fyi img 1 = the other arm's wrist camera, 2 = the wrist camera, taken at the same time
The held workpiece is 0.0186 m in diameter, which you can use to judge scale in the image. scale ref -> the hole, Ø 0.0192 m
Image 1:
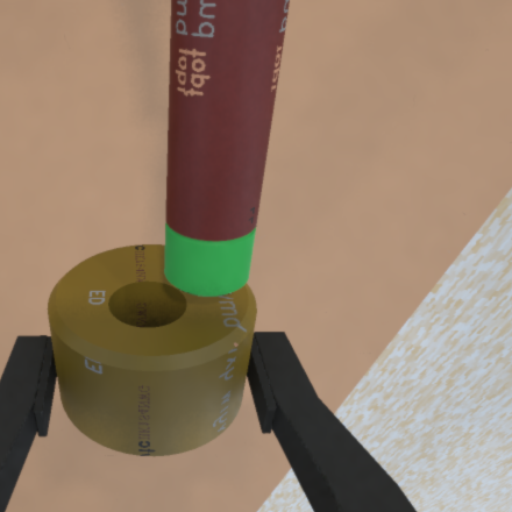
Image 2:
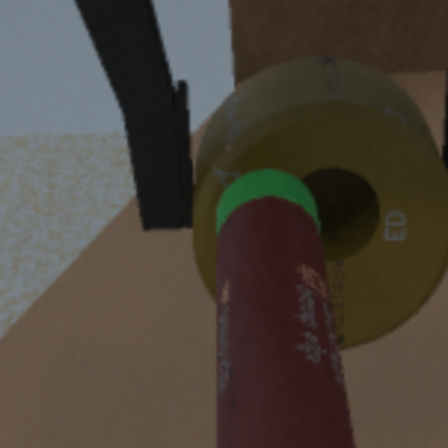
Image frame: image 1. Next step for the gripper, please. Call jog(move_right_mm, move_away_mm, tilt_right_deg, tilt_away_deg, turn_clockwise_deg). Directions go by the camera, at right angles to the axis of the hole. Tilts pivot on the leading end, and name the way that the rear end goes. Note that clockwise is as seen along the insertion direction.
jog(-13.3, 3.7, 0, 0, 0)
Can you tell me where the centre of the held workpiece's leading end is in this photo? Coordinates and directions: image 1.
(205, 275)
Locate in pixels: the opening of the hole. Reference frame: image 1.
(147, 303)
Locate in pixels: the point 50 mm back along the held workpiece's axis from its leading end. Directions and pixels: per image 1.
(228, 15)
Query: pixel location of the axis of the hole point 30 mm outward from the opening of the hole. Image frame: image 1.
(147, 186)
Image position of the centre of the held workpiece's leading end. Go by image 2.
(266, 216)
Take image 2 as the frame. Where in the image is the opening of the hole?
(331, 215)
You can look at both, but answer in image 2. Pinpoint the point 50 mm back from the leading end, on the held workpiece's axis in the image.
(276, 342)
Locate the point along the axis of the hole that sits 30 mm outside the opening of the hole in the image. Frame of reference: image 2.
(343, 281)
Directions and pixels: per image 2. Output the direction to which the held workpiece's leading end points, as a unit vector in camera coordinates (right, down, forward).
[0.00, -0.58, 0.81]
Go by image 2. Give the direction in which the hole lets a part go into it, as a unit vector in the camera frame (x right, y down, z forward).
[0.00, -0.58, 0.81]
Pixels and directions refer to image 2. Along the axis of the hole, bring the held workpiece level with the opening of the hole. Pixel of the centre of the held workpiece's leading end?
(264, 194)
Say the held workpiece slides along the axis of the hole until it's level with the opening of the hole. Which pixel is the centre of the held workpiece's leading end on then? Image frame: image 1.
(202, 314)
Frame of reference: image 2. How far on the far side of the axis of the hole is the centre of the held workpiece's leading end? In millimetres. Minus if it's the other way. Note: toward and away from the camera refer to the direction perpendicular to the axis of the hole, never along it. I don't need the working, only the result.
-6.5
